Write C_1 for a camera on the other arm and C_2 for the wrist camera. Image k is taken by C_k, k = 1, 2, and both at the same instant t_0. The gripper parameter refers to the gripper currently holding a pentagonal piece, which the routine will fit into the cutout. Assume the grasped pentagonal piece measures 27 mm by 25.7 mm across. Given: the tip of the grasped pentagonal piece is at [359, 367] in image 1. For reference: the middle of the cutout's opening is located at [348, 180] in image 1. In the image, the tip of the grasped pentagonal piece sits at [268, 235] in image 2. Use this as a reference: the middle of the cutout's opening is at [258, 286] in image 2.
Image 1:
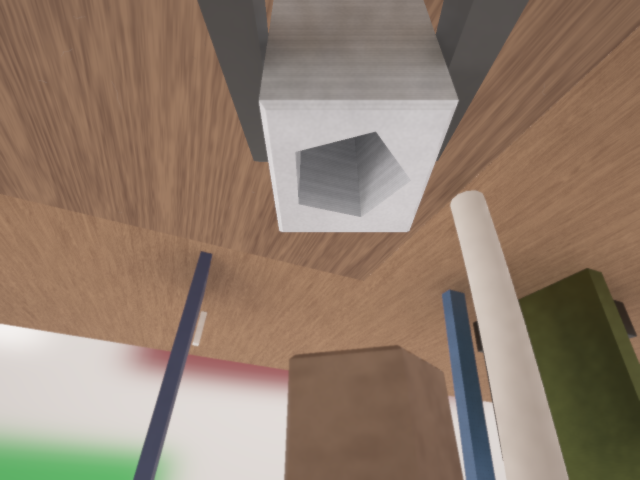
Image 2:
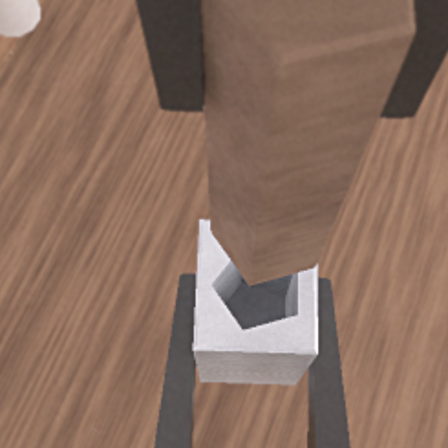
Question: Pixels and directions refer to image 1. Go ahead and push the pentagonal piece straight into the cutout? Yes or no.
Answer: Yes. It's lined up and straight, so push it straight in.
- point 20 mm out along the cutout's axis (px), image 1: [352, 251]
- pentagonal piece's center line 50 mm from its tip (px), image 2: [287, 130]
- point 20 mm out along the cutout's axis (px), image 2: [262, 265]
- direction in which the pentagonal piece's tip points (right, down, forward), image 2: [0.00, 0.32, 0.95]
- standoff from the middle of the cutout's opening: 43 mm
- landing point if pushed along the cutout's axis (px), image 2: [258, 286]
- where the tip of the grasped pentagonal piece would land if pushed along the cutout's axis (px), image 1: [348, 180]
